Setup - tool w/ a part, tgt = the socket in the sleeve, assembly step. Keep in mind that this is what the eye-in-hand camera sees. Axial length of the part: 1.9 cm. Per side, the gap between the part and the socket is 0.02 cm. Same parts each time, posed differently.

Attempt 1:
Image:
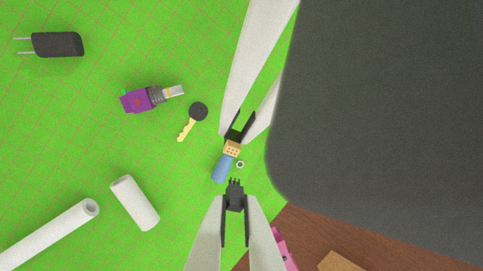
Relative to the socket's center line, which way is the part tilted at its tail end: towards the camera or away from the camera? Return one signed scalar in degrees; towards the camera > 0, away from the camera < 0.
-9
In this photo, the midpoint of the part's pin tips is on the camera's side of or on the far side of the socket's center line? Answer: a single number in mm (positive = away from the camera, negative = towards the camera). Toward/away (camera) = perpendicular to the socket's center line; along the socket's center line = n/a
4.2
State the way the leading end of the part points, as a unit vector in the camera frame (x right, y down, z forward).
[-0.05, -0.65, 0.76]
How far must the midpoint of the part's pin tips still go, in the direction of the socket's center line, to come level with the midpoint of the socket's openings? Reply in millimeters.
22.2 mm

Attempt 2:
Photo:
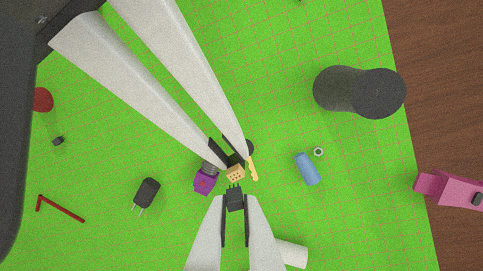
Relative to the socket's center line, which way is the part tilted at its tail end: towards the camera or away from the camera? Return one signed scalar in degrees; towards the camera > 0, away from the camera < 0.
8
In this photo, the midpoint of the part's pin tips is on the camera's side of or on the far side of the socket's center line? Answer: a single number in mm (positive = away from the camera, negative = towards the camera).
0.1
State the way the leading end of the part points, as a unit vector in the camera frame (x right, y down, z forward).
[-0.05, -0.34, 0.94]
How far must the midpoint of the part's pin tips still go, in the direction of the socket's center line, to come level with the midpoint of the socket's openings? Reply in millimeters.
9.2 mm

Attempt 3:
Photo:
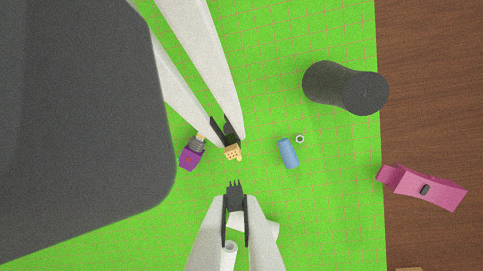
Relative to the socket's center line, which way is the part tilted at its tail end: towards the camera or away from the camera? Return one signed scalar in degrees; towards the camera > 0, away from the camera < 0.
0
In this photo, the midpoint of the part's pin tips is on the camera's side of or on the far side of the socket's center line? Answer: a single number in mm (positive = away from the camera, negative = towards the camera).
-0.1
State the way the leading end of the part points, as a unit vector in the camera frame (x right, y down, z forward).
[-0.02, -0.53, 0.85]
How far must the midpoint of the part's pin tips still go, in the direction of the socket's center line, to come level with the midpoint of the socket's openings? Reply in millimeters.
27.3 mm

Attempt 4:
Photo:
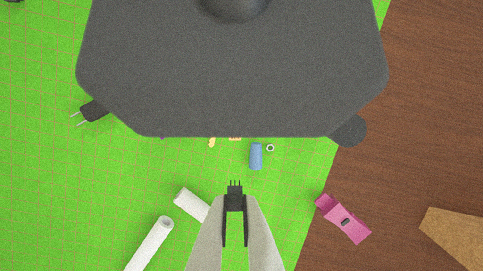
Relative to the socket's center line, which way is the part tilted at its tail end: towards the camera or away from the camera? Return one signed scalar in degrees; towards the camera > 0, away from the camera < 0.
0
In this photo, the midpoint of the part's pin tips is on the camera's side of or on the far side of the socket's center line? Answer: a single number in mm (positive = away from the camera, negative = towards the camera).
0.0
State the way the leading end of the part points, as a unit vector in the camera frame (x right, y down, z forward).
[-0.02, -0.53, 0.85]
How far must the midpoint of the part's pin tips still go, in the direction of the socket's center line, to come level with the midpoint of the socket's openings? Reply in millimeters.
50.6 mm

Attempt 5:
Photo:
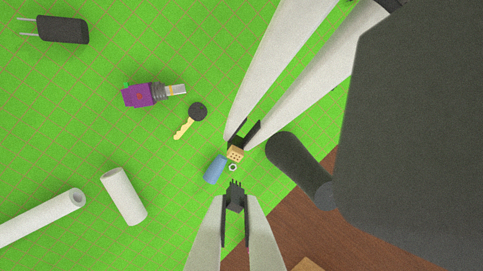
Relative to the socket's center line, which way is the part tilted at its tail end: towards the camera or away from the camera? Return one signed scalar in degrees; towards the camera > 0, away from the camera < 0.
0
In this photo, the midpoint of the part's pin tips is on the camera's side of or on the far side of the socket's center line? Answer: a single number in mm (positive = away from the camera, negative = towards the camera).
-0.1
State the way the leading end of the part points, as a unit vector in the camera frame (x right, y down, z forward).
[-0.02, -0.53, 0.85]
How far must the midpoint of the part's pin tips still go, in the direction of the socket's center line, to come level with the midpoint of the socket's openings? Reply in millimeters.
24.9 mm

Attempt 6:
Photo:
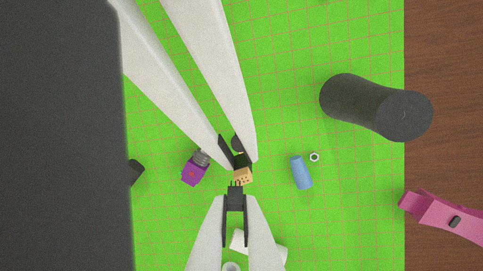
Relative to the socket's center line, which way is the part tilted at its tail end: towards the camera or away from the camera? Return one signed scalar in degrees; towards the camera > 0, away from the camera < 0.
1
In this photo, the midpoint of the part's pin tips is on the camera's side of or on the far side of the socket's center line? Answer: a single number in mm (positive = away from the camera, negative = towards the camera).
1.6
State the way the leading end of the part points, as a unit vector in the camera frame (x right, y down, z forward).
[0.00, -0.50, 0.87]
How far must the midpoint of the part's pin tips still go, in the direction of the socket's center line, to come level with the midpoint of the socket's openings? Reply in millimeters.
0.5 mm

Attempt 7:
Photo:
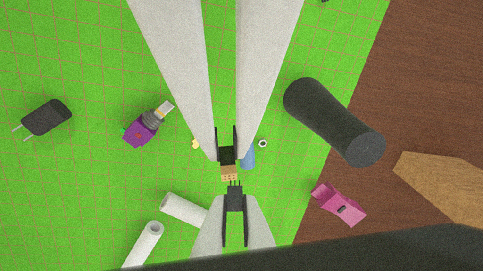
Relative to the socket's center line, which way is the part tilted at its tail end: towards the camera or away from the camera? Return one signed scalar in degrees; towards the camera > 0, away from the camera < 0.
12
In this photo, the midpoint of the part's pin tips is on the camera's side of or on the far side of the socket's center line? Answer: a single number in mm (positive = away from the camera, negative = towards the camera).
-1.0
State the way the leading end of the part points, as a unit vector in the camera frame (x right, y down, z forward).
[-0.02, -0.53, 0.85]
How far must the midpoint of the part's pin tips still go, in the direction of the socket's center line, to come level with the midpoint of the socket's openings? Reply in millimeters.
4.5 mm

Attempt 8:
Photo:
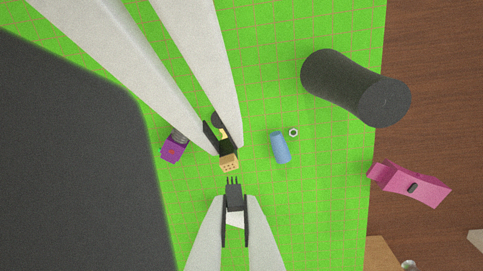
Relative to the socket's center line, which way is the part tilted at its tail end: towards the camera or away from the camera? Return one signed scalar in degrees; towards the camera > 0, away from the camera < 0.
-8
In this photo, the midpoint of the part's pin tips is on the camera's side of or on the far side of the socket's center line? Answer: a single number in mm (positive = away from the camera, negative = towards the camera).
2.5
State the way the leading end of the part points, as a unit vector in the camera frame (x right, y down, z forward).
[-0.14, -0.73, 0.67]
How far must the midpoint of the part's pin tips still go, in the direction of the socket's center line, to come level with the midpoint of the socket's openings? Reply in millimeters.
6.3 mm
